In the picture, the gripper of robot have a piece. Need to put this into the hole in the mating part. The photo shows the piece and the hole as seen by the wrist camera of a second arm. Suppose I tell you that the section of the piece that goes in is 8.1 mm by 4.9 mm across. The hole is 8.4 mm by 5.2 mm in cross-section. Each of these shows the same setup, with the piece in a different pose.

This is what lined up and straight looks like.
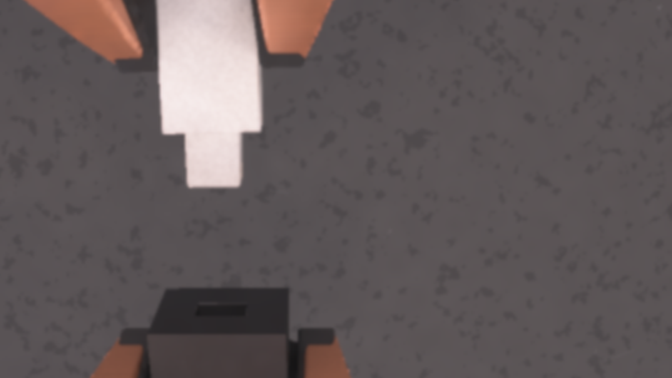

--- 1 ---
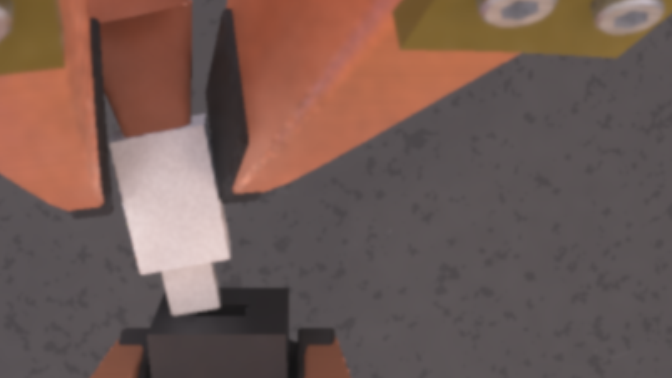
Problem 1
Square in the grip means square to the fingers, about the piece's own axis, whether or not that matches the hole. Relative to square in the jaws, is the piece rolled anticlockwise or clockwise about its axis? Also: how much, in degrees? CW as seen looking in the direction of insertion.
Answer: 9.3° clockwise
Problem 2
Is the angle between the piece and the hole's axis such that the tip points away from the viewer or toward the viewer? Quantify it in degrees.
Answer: 2.5° away
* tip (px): (196, 305)
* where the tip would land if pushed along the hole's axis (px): (196, 309)

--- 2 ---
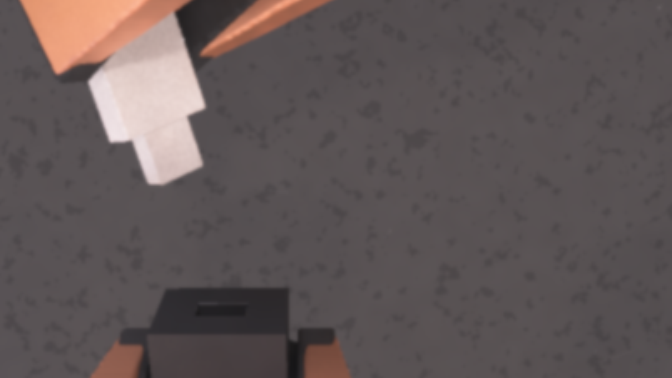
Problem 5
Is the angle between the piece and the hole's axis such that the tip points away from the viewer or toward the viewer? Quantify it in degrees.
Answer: 2.6° toward
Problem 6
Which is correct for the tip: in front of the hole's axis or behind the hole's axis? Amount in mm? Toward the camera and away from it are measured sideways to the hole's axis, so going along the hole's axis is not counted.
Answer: 5 mm behind
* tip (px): (175, 174)
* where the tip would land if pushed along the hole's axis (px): (184, 300)

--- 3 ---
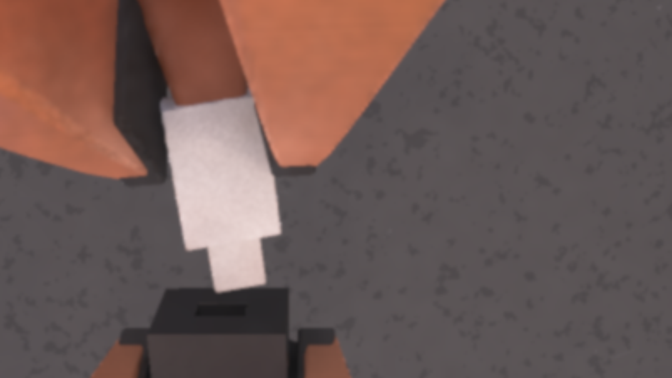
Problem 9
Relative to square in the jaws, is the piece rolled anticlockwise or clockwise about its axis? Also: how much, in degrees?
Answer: 10.6° anticlockwise
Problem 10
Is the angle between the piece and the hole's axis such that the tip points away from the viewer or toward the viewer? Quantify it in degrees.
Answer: 6.6° away
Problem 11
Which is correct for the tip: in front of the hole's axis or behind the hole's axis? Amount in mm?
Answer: 3 mm in front
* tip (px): (239, 281)
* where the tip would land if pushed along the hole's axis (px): (240, 315)

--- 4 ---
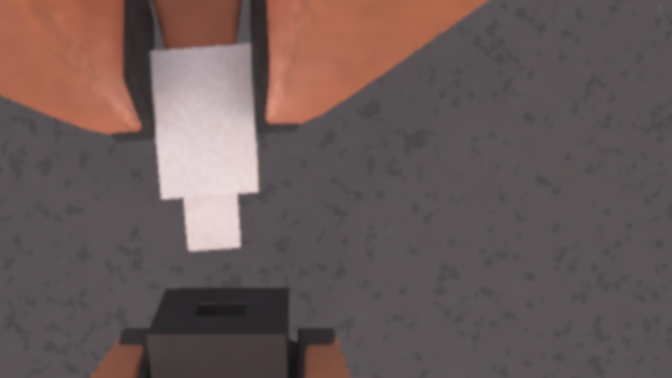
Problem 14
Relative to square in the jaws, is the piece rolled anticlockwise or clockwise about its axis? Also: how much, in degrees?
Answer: 0.0°
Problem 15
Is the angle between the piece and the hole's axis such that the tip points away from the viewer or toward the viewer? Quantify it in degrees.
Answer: 3.2° toward
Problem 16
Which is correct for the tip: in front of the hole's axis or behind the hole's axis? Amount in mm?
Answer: 4 mm in front
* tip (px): (214, 244)
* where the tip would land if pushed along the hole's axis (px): (218, 318)

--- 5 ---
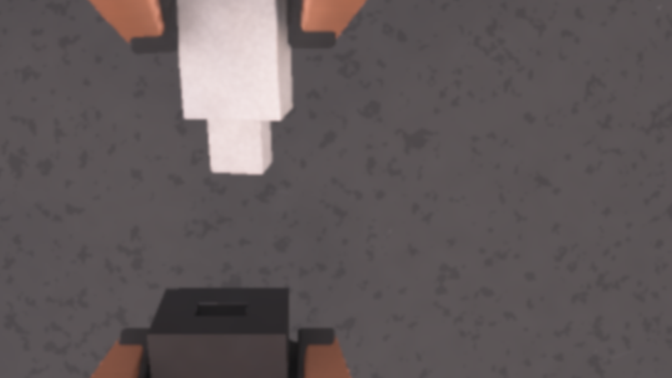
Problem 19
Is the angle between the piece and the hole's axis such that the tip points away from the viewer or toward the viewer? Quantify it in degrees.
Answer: 5.5° away
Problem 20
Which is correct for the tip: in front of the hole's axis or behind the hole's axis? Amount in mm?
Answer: 3 mm in front
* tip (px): (241, 167)
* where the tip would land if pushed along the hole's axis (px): (246, 316)

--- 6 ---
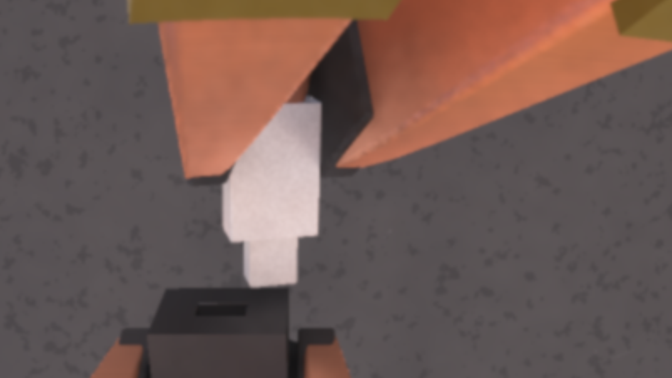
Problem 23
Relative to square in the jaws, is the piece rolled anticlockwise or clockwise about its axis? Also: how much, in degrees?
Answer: 0.0°
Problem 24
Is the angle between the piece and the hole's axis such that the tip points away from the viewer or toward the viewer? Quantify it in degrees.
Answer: 0.3° away
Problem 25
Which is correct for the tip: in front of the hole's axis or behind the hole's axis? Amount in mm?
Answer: 5 mm behind
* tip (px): (270, 280)
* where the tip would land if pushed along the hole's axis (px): (270, 295)
